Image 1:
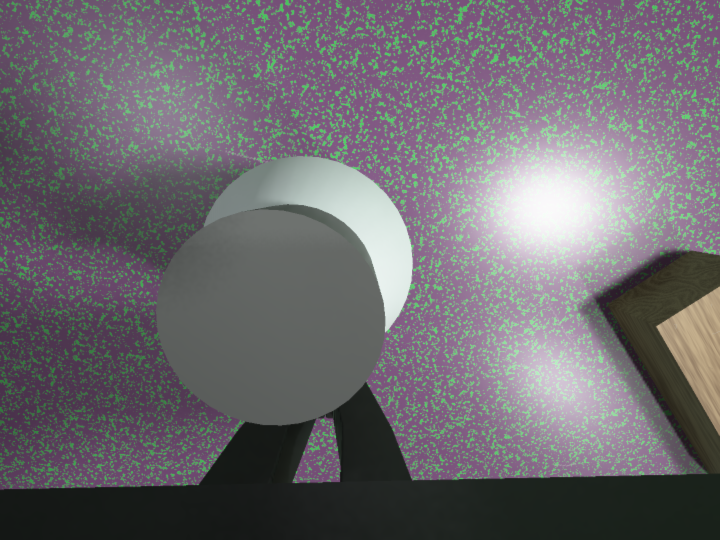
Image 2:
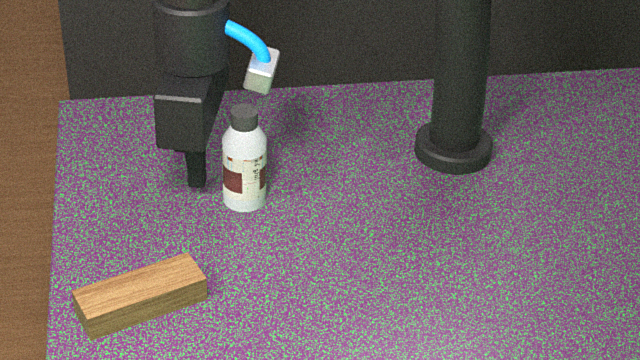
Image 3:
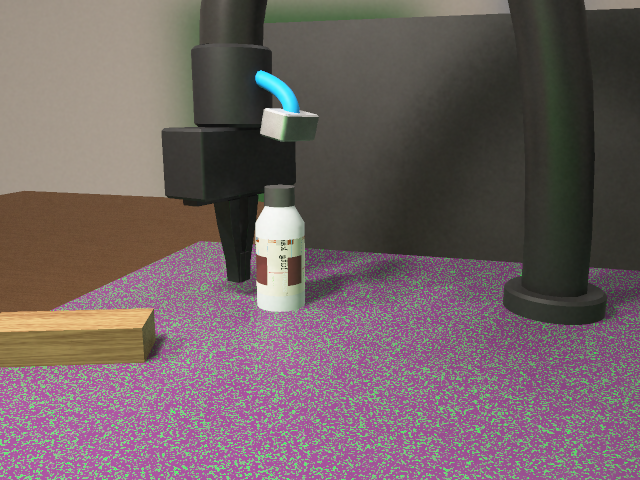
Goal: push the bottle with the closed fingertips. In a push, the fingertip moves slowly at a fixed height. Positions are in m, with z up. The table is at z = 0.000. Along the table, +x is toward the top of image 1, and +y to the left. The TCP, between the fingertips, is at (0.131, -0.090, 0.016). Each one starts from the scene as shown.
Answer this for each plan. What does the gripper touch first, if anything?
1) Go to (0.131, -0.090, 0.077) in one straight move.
Nothing
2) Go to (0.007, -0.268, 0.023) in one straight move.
Nothing
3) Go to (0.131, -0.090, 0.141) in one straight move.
Nothing
